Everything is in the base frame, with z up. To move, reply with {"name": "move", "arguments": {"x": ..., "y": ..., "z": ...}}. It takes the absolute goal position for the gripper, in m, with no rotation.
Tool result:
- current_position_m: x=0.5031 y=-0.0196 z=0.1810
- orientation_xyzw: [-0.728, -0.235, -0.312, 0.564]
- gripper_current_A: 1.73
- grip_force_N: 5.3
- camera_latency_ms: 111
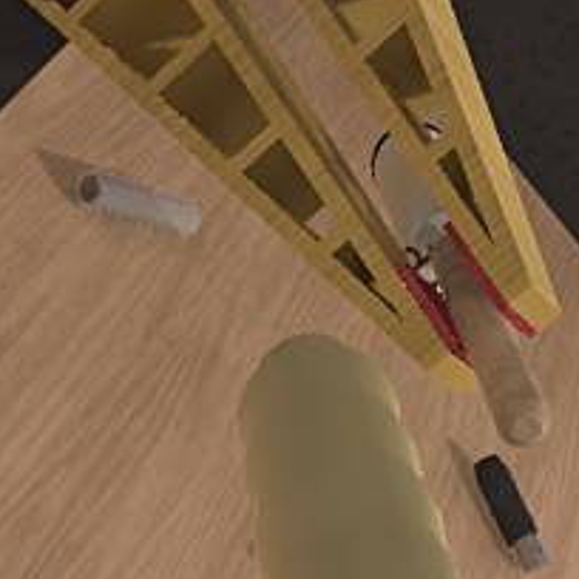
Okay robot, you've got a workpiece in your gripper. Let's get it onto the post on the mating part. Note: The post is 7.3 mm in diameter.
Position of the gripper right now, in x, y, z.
x=0.5031 y=-0.0196 z=0.1810
